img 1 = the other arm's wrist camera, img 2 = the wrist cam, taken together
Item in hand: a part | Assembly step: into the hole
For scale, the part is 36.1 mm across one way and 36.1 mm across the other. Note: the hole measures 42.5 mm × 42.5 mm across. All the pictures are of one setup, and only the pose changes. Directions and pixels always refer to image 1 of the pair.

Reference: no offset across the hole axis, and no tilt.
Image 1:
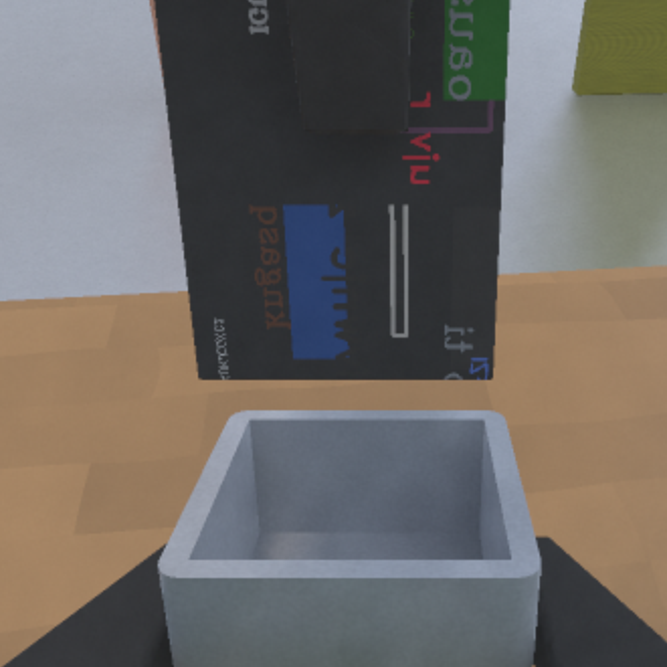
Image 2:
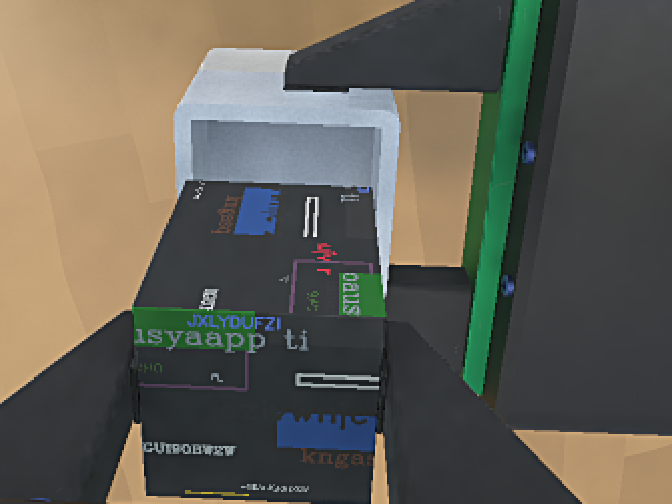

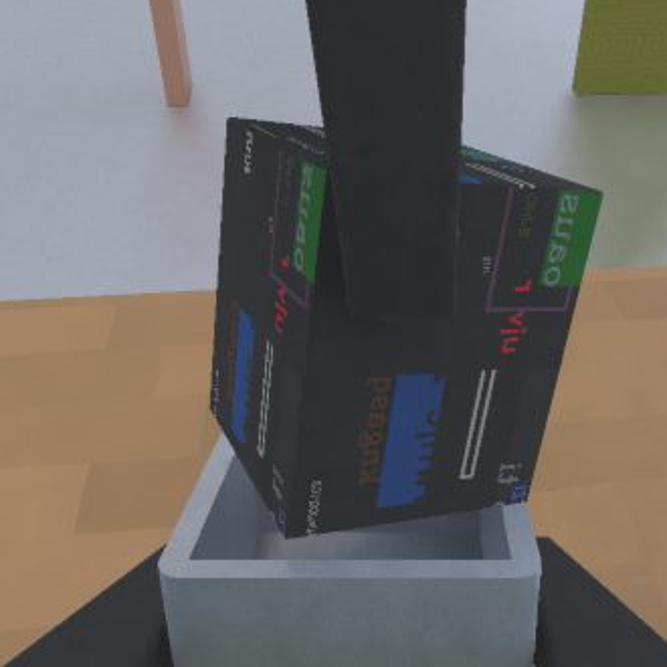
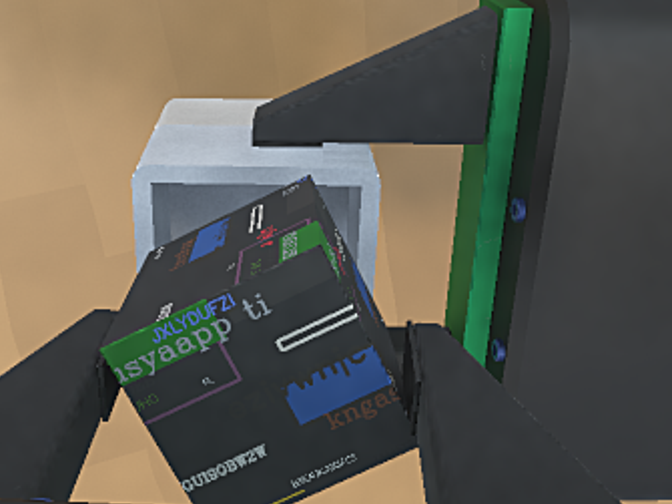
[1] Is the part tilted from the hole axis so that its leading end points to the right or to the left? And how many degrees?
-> 9° left

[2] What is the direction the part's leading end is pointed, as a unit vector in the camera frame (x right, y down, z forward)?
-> [-0.15, 0.91, 0.39]

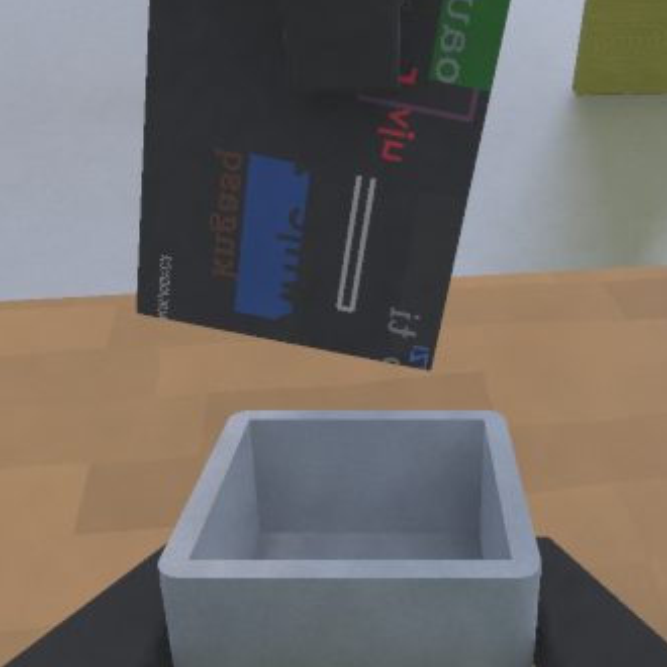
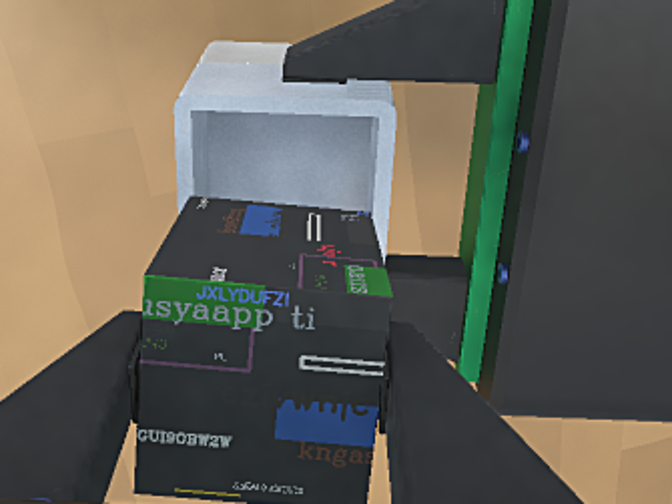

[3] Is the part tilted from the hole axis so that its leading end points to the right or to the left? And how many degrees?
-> 10° left

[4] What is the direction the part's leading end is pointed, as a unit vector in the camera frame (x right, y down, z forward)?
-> [-0.18, 0.89, 0.41]
